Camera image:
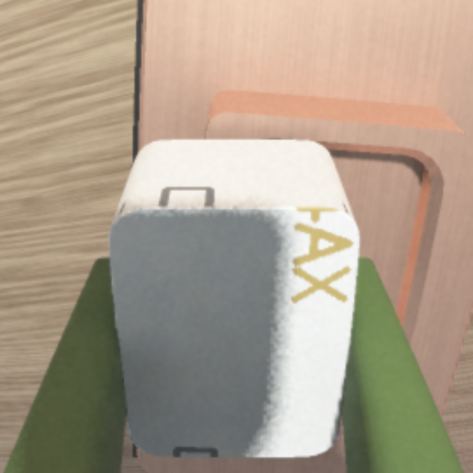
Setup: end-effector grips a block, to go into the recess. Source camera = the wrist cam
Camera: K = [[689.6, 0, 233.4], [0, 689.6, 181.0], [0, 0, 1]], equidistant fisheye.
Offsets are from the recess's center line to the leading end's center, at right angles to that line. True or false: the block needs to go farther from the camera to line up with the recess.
True
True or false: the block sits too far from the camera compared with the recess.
False
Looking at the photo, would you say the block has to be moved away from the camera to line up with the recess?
Yes
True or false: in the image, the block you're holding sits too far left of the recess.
True
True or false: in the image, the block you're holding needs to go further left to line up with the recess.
False
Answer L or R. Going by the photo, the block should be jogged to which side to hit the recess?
R
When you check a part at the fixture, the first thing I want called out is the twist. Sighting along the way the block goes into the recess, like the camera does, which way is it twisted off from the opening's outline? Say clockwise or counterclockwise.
counterclockwise
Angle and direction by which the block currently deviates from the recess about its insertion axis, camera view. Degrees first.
4° counterclockwise
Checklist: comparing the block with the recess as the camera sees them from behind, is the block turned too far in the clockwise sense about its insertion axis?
No
